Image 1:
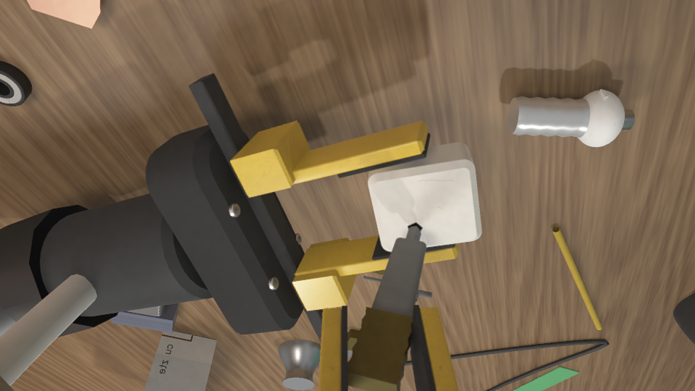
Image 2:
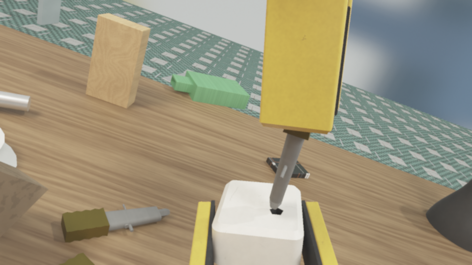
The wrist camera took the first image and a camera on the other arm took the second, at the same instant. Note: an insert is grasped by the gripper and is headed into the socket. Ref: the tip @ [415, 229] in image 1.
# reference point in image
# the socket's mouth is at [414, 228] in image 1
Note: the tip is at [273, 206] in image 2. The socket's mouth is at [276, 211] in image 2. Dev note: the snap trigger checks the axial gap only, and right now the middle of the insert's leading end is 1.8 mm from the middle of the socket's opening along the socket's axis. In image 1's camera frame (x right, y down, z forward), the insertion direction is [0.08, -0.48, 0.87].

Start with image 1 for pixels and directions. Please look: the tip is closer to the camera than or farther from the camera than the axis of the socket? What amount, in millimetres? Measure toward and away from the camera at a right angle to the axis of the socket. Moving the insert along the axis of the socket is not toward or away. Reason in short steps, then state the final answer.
Image 1: tip at [415, 229], socket at [414, 228]
Image 2: tip at [273, 206], socket at [276, 211]
Let g be the gap along the axis, d the offset away from image 1's camera, and s the offset to the right in image 1
s ≈ 0.1 mm
In image 1 it looks 0.1 mm out along the axis: 0.54 g + 0.84 d = 0.1
In image 2 it looks 1.6 mm out along the axis: 0.83 g - 0.04 d + 0.55 s = 1.6
Solving: g = 1.8 mm, d = -1.0 mm
So: 1.0 mm closer
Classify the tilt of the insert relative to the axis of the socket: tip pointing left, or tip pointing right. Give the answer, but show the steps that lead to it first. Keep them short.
Tip at [415, 229]
50 mm back along its center line: [378, 361]
If it were straight, that would be at [424, 340]
The difference has a component of 48.5 px left
At about 4.0 px/mm, that's 48.5 / 4.0 = 12.1 mm
Its tail end leans asin(12.1 / 50) = 14° that way, so its tip points right
So: Right
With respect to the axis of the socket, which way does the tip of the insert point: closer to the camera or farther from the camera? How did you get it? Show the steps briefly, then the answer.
If it were straight, the insert would be seen about 33° from end-on
It's seen about 45° from end-on
Its tail end leans 45 - 33 = 12° farther from the camera, so its tip points closer to the camera
So: Closer
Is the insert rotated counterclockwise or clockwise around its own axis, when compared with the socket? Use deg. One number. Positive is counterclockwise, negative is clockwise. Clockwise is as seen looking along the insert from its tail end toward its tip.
-12
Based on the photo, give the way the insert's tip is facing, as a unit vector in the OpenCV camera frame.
[0.29, -0.64, 0.71]
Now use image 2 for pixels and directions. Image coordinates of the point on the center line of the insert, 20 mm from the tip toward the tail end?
[286, 165]
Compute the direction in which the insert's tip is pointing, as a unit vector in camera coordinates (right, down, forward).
[-0.14, 0.79, 0.59]
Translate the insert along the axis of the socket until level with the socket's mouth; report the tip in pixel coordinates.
[273, 210]
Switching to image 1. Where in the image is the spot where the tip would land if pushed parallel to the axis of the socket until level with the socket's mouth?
[414, 226]
